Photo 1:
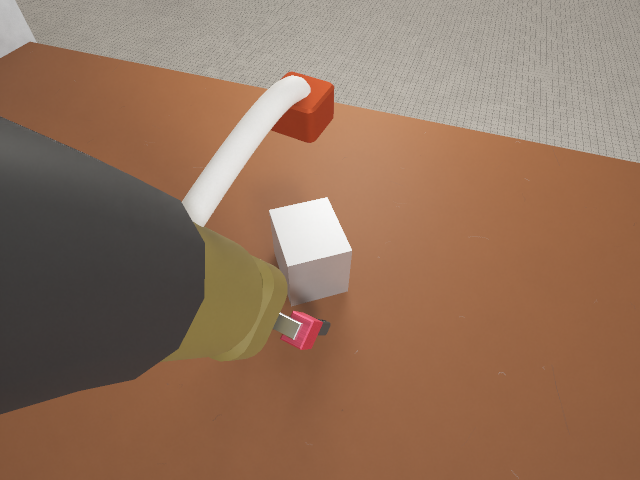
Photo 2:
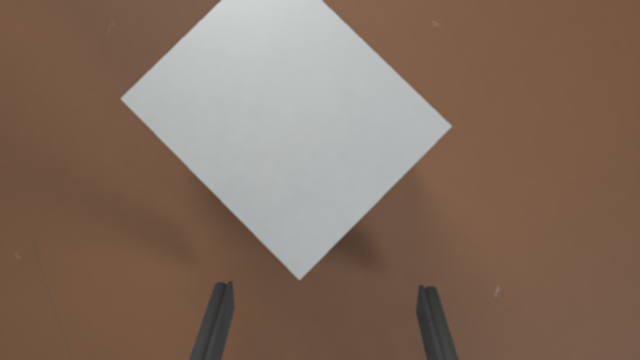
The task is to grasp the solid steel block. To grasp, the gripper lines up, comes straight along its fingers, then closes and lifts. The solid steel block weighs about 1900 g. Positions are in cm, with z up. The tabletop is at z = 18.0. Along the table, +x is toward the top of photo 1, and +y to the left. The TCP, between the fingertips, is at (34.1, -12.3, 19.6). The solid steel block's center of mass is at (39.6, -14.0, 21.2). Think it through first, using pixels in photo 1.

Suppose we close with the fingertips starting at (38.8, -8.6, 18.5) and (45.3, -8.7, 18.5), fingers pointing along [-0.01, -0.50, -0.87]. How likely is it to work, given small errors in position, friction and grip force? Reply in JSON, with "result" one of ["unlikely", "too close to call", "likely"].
Open fingertips: (254, 274) and (261, 225)
Their height above the table: 0.5 cm
Way in: clear.
Between the pads: nothing. They close 1.3 cm to the side of it.
Answer: {"result": "unlikely"}
